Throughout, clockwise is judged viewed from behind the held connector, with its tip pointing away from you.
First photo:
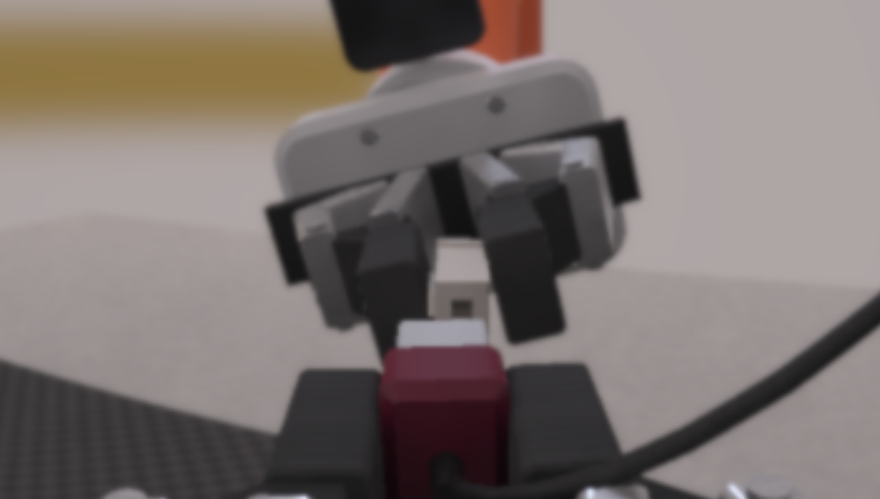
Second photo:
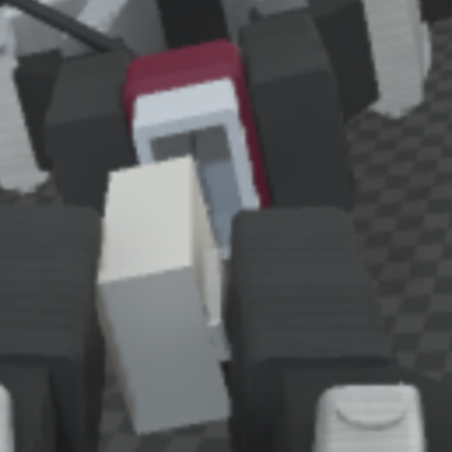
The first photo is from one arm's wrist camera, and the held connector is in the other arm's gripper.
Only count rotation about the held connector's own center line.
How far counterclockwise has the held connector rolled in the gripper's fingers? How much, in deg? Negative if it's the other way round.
14
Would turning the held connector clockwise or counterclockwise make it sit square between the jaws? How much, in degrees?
clockwise, 14°
